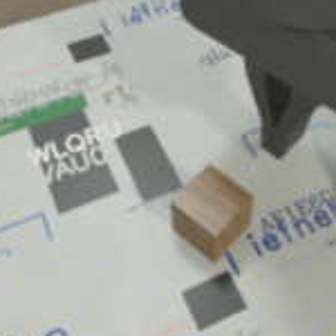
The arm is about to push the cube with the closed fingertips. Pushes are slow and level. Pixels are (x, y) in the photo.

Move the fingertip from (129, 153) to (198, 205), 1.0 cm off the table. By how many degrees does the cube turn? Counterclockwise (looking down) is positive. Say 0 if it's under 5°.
0
